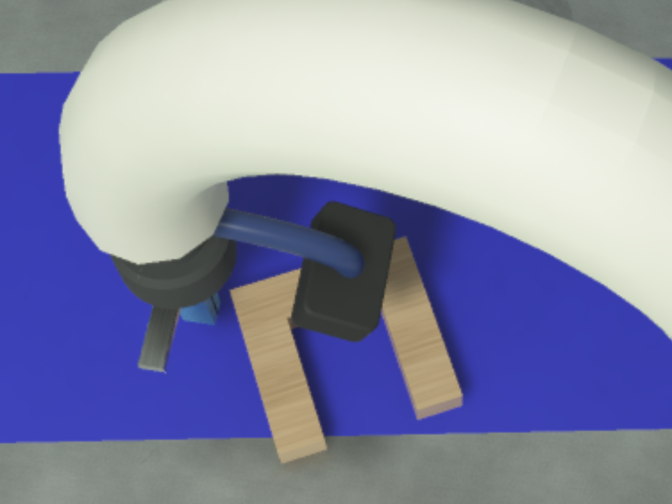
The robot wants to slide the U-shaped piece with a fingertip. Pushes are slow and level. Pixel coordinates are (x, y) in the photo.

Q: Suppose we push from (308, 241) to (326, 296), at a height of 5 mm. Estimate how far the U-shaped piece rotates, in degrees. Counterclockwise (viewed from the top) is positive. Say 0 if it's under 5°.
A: 0
